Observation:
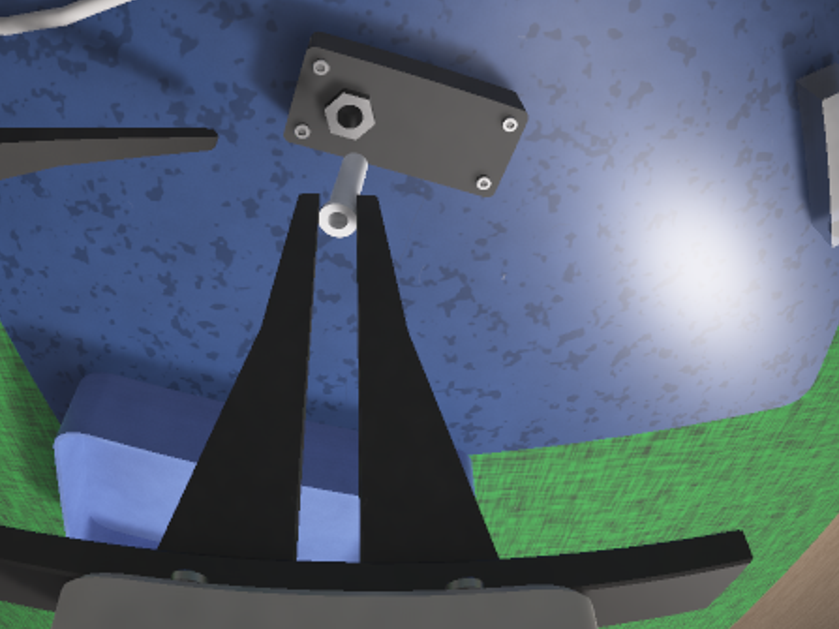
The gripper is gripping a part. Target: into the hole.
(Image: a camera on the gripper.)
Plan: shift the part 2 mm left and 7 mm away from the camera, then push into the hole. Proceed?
No. That move goes the wrong way. Tilt the part's rear end 7° right, pivoting on its tip. Shift the part 2 mm left and 7 mm toward the camera. Then push it straight in.

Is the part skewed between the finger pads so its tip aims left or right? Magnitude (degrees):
9° right

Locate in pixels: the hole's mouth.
(349, 116)

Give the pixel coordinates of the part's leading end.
(355, 164)

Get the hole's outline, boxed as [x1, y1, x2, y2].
[336, 104, 363, 128]

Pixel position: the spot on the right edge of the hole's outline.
(363, 117)

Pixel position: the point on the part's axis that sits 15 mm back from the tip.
(346, 190)

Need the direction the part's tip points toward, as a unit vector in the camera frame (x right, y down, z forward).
[0.17, -0.55, 0.82]

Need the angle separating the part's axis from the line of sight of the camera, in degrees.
29

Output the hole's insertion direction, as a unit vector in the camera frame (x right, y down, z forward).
[0.05, -0.54, 0.84]

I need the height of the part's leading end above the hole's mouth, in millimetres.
18

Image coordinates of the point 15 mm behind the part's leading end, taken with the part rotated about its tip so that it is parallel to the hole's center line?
(353, 190)

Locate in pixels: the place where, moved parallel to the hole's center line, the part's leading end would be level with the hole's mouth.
(356, 137)
